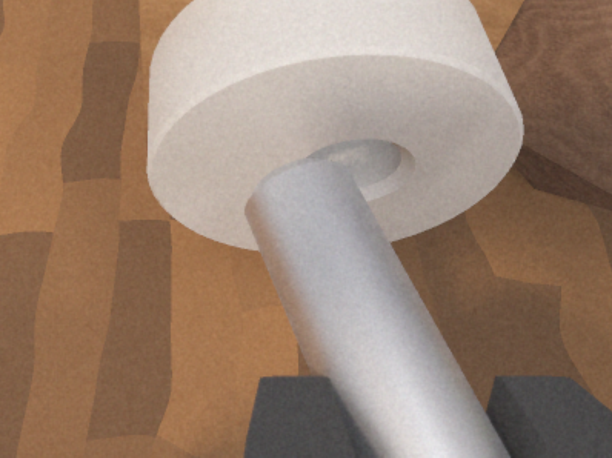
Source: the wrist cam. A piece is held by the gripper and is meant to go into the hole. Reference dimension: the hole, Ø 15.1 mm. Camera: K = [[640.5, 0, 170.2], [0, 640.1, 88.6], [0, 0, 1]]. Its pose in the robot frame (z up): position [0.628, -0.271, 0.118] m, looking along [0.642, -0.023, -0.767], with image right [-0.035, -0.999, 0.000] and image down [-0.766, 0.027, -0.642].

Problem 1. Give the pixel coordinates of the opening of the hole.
(353, 173)
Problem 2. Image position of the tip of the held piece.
(291, 182)
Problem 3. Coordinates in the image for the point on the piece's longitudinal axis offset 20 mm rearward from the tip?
(363, 330)
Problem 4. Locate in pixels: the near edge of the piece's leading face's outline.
(286, 163)
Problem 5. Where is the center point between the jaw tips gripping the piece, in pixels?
(407, 395)
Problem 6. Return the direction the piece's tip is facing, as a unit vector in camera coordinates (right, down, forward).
[-0.28, -0.73, 0.62]
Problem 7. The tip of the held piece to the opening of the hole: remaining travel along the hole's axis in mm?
9 mm
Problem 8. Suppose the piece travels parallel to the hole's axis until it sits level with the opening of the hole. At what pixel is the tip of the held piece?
(283, 127)
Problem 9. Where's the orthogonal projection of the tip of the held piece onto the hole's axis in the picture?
(364, 226)
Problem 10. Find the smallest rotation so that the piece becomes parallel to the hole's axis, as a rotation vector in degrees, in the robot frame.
[0, 0, -16]
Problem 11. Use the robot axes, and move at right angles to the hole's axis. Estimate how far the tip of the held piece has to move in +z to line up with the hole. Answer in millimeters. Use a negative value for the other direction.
-12
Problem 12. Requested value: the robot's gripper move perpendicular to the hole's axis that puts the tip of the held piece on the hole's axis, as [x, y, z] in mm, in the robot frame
[-0.4, -12.4, -11.9]
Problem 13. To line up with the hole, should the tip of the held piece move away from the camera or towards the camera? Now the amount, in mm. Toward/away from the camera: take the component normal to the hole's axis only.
15 mm away
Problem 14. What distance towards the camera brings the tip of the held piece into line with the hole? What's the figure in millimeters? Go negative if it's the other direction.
-15
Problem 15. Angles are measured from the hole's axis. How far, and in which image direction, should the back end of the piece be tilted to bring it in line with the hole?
16° to the left
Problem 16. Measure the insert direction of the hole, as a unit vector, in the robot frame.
[1.00, -0.04, 0.00]
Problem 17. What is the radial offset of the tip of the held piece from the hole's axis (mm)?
17
